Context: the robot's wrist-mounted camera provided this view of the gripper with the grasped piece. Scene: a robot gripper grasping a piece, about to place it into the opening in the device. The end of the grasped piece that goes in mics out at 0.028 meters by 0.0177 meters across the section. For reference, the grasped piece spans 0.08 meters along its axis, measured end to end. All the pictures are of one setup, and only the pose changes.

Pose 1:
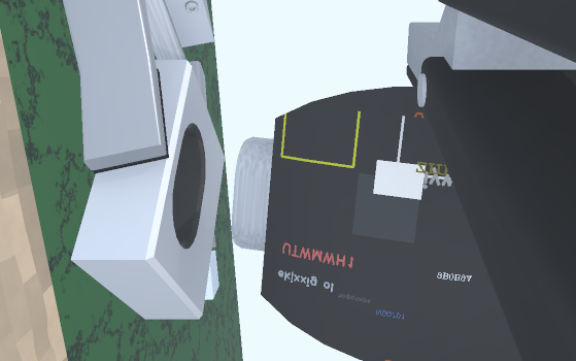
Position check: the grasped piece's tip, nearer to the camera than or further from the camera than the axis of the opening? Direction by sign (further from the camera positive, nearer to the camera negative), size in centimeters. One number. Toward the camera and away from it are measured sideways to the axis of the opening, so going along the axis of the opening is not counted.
-0.16
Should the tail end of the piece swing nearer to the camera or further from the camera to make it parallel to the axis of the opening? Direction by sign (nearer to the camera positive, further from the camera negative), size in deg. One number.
-4
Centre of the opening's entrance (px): (190, 184)
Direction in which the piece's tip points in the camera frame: [-0.99, -0.11, 0.07]

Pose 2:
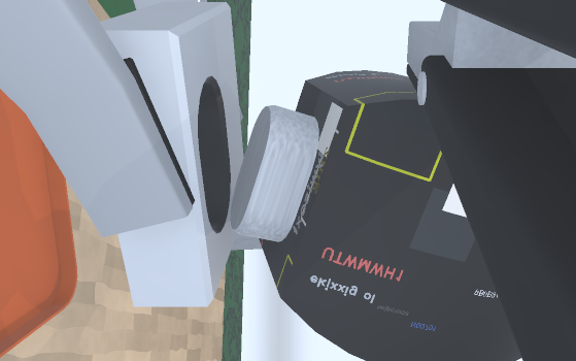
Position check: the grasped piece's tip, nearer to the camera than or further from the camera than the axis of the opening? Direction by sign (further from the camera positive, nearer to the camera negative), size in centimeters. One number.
-0.08
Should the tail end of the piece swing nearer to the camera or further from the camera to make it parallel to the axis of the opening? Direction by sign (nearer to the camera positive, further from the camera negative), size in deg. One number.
23
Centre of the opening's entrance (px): (216, 156)
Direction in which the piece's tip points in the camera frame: [-0.90, -0.23, -0.38]
